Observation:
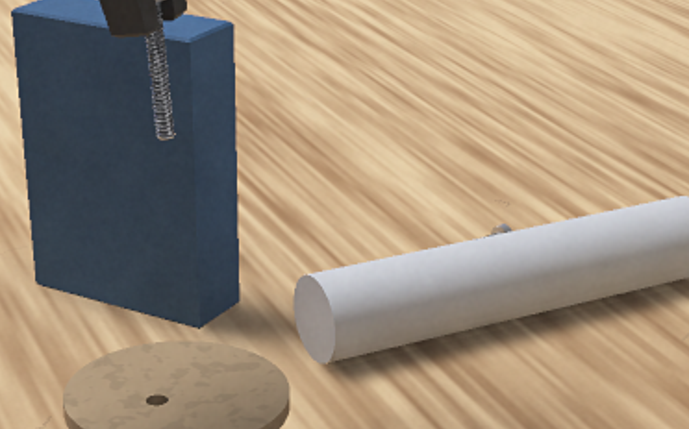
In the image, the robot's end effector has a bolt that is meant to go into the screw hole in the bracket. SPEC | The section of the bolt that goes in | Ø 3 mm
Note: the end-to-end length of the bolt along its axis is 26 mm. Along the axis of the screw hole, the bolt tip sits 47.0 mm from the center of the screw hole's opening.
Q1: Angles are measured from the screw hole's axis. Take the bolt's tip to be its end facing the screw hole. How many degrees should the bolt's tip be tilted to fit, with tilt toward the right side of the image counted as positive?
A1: -3°
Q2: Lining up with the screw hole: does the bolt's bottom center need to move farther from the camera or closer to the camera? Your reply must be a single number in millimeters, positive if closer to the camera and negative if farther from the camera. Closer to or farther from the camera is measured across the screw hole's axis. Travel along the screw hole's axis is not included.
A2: 0.8
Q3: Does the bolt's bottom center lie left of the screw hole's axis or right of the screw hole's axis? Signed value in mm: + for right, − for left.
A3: 3.5
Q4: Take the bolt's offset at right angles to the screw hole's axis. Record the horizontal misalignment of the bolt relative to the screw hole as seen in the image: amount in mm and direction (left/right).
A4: 3.5 mm right
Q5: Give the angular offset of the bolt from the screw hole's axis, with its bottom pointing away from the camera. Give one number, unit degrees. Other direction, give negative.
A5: 9
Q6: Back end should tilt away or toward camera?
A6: away
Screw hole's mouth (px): (157, 400)
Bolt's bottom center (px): (165, 135)
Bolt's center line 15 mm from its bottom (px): (156, 47)
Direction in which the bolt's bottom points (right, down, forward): [0.04, 0.78, 0.63]
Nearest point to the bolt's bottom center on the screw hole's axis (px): (143, 138)
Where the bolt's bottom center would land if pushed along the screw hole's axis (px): (177, 397)
